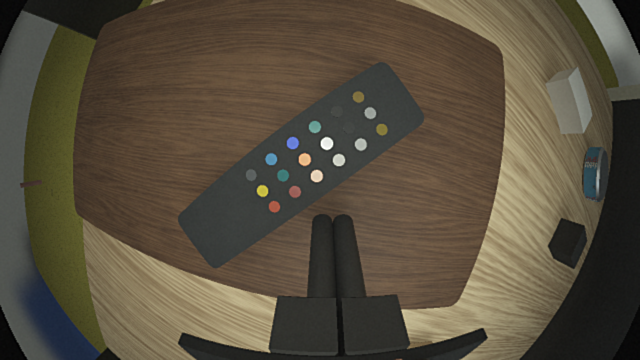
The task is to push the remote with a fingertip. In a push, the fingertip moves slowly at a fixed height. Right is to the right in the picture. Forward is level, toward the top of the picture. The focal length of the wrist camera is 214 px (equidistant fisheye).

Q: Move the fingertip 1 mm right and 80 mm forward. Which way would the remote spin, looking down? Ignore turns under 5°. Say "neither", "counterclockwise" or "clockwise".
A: counterclockwise

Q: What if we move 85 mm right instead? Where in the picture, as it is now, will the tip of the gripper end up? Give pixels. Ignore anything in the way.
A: (447, 222)
